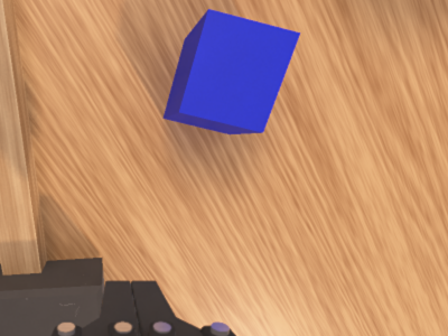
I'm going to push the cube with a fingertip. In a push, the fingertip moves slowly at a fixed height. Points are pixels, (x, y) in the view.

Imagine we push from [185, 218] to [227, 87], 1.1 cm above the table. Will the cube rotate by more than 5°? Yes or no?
Yes
